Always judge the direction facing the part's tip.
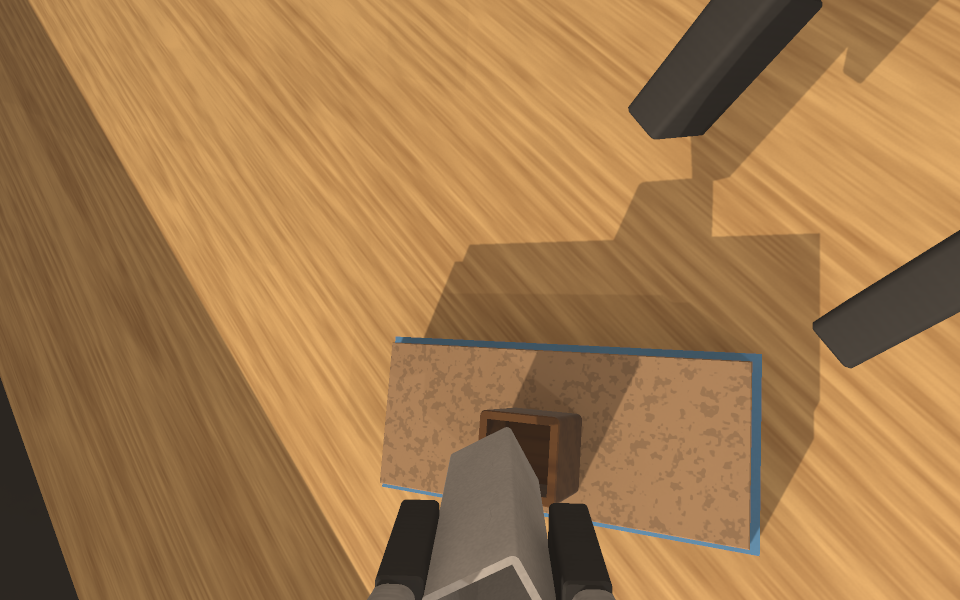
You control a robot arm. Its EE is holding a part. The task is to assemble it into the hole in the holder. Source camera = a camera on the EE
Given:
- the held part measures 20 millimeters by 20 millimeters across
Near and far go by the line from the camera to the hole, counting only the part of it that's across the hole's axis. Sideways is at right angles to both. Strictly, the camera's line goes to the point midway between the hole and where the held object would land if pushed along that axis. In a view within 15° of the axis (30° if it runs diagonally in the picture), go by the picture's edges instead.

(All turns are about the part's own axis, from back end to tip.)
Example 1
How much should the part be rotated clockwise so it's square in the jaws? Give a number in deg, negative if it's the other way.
-28
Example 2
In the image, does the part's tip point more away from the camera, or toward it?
Away
